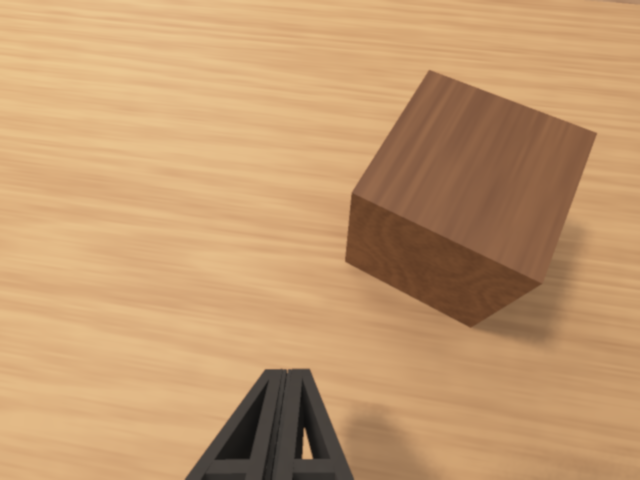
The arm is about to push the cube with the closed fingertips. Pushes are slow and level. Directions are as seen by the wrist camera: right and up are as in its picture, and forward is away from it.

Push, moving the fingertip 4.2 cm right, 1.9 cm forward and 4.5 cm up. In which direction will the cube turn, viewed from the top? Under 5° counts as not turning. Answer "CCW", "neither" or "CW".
neither

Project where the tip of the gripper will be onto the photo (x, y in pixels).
[437, 214]

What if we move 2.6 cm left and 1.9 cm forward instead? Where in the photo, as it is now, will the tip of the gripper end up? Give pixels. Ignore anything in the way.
[205, 366]

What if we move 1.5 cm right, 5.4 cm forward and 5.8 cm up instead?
[338, 187]
